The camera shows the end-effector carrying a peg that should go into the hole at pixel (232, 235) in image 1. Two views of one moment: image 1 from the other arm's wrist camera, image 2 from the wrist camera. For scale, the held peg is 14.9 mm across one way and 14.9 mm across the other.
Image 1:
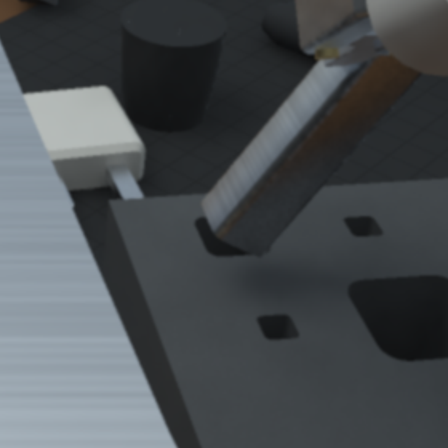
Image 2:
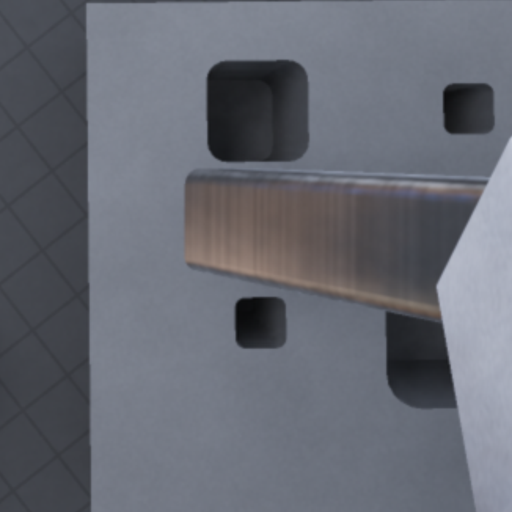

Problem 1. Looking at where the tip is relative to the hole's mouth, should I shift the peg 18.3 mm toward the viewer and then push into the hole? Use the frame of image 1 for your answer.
Not yet. That move goes the wrong way. Tilt the peg's tail end 29° to the left and 11° toward the viewer, pivoting on its tip. Move the peg 18.3 mm away from the viewer. Then push it straight in.
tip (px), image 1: (231, 229)
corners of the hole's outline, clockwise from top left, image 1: (191, 217), (253, 213), (275, 253), (209, 258)
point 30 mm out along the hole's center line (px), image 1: (246, 137)
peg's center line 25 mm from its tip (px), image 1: (295, 153)
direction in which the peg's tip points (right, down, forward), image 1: [-0.52, 0.76, 0.38]
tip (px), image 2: (225, 218)
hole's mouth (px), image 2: (257, 111)
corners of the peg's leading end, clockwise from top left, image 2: (184, 168), (264, 167), (264, 265), (184, 271)
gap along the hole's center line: 15.2 mm
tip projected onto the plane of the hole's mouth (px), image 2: (214, 212)
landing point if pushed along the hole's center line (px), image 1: (224, 278)
